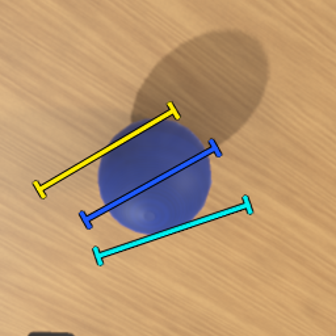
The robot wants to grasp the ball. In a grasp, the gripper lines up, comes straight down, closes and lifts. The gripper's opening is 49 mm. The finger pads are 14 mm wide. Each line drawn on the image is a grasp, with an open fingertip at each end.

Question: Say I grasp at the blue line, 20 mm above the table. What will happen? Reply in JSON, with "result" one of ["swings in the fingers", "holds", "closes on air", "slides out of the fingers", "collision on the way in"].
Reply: {"result": "holds"}
